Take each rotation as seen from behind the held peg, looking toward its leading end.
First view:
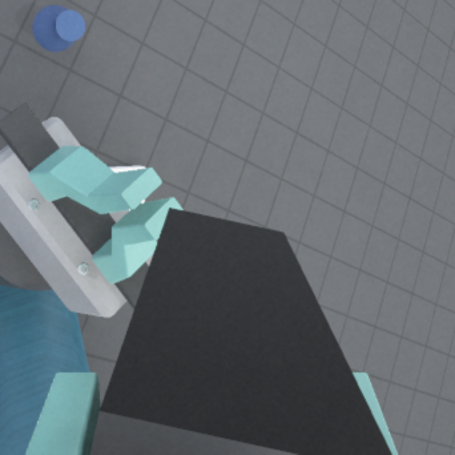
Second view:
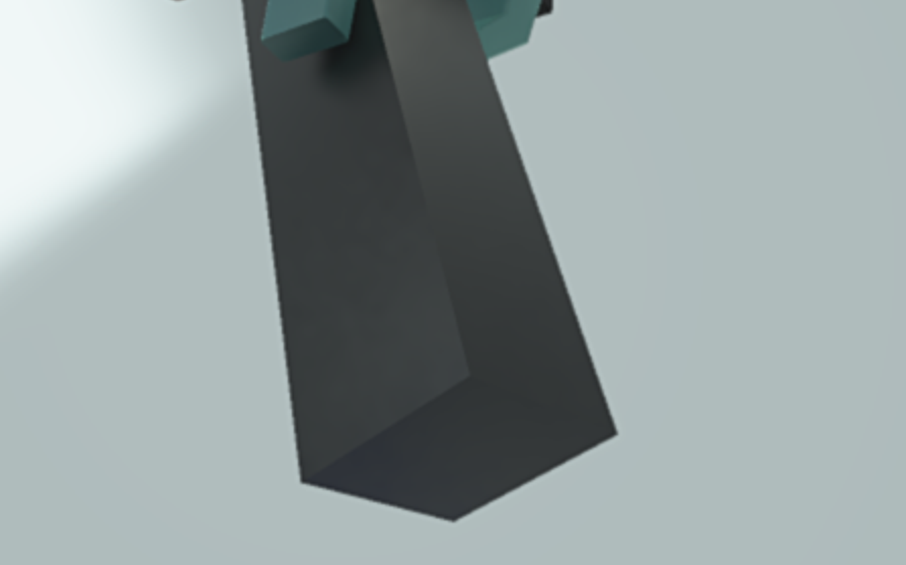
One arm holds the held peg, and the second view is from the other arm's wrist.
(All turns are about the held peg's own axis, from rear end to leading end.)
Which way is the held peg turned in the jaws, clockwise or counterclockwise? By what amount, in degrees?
Clockwise, 12°

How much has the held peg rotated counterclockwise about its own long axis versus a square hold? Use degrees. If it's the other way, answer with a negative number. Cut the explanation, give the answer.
-12

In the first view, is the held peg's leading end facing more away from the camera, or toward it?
Away
